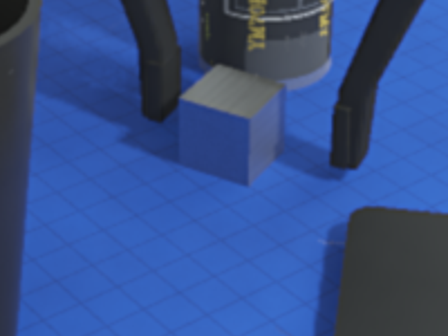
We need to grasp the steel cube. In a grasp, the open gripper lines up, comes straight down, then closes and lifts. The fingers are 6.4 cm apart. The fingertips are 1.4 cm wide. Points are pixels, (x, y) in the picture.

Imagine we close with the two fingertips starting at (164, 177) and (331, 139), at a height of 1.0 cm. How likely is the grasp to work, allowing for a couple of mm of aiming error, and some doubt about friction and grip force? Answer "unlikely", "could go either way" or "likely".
unlikely
